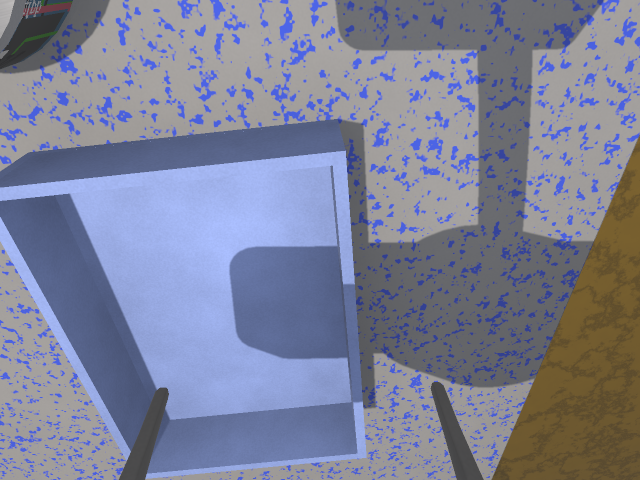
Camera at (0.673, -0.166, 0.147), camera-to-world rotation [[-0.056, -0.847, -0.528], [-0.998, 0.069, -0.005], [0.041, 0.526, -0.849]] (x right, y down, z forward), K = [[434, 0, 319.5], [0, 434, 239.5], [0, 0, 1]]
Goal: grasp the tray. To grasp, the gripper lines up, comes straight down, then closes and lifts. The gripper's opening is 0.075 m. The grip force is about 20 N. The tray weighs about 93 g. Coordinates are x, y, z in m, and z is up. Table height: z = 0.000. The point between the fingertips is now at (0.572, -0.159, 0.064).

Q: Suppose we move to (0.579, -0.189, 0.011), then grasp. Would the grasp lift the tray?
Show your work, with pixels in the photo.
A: Open fingertips: (280, 257) and (476, 256)
Their height above the table: 0.011 m
Way in: clear.
The fingers overlap it by 0.020 m from their tips.
Width at the pads: 0.003 m
Once gripped, the pads press on it head-on.
Weight: about 93 g
Center of mass: (224, 317), 0.058 m horizontally from the middle of where it's gripped
The pads can hold that.
Answer: Yes.

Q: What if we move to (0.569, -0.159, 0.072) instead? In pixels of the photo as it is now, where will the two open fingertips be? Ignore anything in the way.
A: (162, 422) and (438, 415)

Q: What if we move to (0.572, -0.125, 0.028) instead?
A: (99, 314) and (312, 311)

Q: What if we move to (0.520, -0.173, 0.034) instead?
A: (255, 413) and (438, 408)

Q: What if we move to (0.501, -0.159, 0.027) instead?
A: (228, 428) and (397, 424)

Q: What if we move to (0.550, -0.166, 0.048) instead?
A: (217, 394) and (435, 390)
